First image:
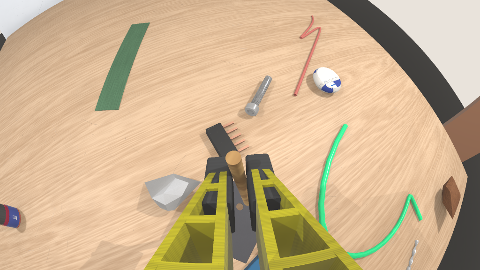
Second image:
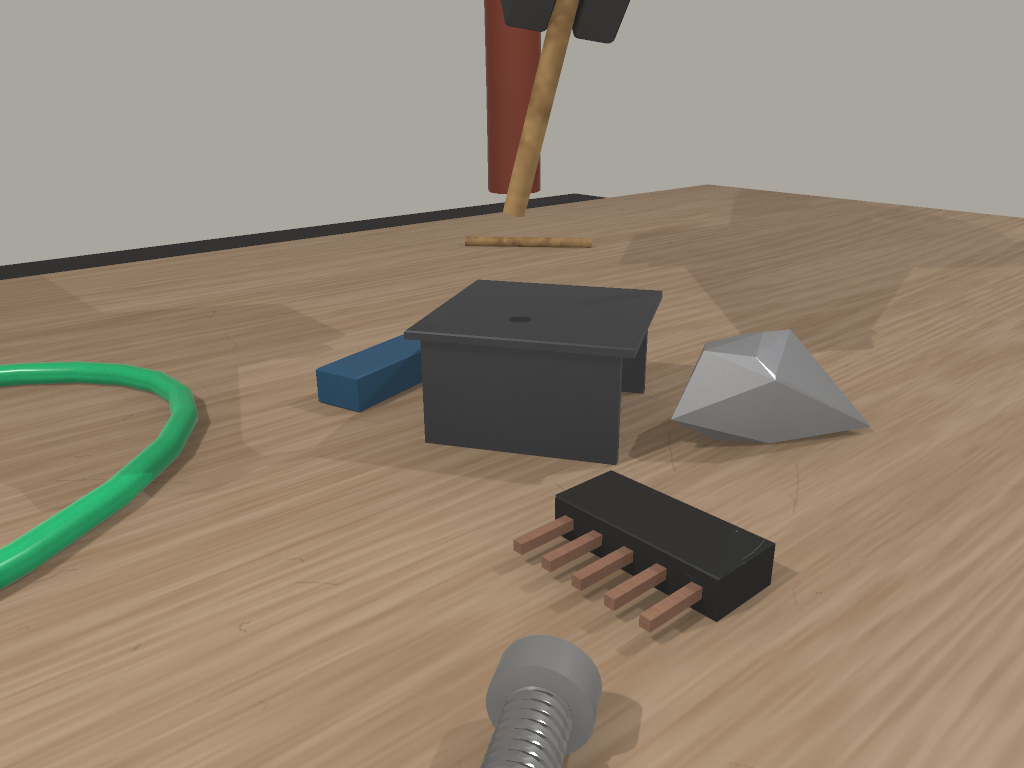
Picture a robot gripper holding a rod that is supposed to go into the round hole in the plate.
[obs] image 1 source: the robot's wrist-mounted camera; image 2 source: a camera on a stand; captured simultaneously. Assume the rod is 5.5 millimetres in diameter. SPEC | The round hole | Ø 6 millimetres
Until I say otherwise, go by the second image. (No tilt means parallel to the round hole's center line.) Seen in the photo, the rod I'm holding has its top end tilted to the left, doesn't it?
No

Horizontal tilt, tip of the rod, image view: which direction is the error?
Left

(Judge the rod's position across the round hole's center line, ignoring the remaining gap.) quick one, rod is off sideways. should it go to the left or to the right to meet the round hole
to the right

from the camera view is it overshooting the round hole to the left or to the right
to the left

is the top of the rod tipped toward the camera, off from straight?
yes

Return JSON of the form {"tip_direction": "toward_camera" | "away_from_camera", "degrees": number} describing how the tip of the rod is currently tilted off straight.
{"tip_direction": "away_from_camera", "degrees": 3}
